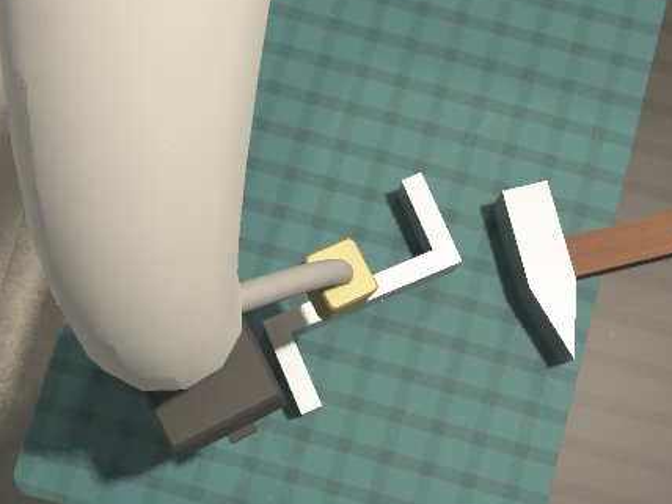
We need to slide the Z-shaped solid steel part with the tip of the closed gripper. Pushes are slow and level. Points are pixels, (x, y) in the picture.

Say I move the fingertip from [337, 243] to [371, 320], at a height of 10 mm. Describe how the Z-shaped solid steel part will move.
It slides along with almost no turn.

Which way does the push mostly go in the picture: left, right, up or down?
down
